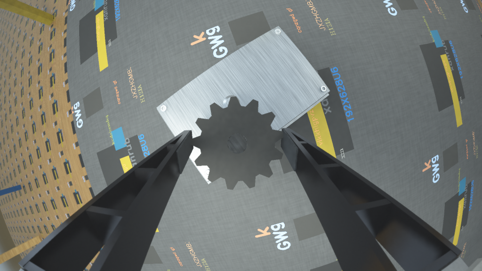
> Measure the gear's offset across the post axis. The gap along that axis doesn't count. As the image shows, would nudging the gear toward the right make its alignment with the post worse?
Yes
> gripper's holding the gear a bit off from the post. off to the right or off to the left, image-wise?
to the right
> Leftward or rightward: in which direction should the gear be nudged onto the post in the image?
Leftward
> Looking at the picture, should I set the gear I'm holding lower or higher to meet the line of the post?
higher
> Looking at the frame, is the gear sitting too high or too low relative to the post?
Too low
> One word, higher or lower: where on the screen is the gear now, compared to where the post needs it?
lower
